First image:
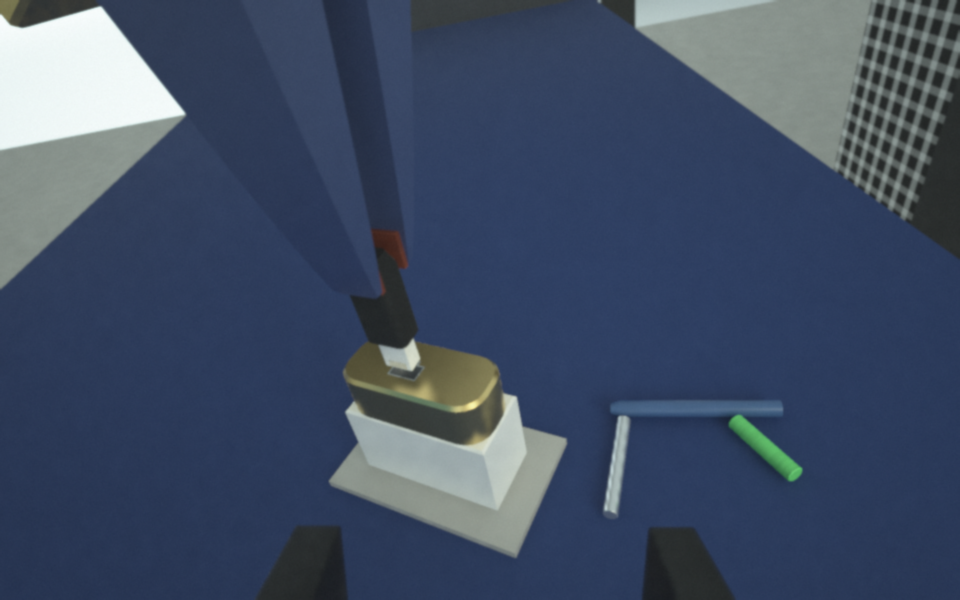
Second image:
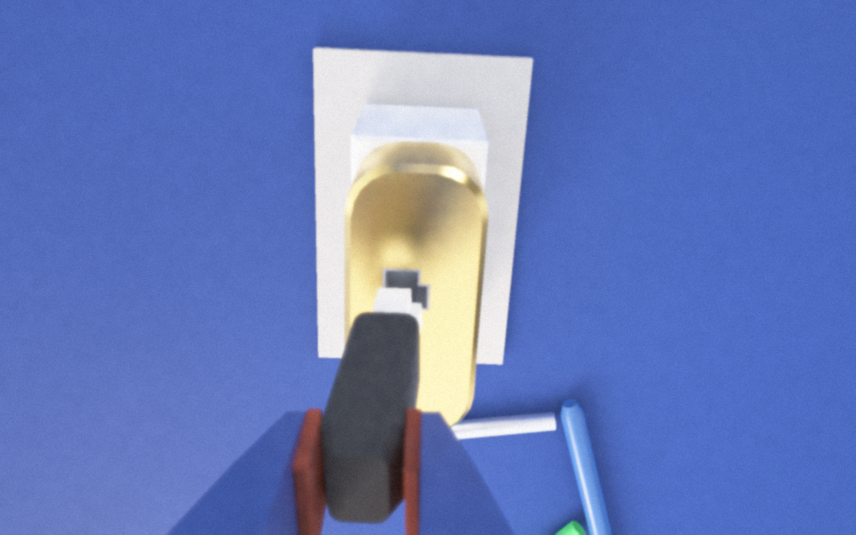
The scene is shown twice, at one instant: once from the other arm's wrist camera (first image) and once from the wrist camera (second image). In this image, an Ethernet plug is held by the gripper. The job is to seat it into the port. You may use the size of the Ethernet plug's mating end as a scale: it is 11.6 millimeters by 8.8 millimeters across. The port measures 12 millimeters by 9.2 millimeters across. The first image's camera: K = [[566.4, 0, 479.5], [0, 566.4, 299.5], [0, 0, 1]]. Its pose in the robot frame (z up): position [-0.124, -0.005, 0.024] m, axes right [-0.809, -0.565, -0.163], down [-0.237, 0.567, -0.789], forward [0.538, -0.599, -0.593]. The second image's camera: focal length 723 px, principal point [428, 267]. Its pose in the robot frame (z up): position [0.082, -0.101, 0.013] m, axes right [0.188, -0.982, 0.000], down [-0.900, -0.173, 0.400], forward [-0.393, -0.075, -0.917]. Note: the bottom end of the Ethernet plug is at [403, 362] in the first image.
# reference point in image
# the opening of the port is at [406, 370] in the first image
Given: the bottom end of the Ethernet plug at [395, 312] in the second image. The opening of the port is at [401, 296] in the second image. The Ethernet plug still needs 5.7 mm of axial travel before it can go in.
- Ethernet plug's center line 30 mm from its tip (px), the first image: [382, 305]
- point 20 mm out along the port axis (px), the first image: [393, 332]
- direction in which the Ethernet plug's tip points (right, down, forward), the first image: [0.16, 0.75, 0.65]
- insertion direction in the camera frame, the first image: [0.16, 0.79, 0.59]
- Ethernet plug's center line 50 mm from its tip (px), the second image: [360, 476]
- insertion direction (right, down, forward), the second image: [0.00, -0.40, 0.92]
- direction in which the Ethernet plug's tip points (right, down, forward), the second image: [0.06, -0.43, 0.90]
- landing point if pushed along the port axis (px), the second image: [396, 300]
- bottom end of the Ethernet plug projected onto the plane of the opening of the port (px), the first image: [407, 372]
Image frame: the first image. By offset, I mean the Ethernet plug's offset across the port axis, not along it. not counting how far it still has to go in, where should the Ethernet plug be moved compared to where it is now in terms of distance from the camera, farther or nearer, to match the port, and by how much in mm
farther, 1 mm
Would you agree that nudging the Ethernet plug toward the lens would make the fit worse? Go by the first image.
Yes
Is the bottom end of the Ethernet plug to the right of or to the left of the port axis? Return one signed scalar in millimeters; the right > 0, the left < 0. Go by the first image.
0
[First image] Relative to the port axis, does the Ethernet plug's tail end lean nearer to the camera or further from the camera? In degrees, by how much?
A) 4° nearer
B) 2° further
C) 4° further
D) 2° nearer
A
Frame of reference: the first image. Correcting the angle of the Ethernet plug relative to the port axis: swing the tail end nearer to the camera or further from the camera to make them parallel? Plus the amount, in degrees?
further, 4°
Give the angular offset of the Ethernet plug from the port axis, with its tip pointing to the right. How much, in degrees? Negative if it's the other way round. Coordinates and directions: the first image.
1
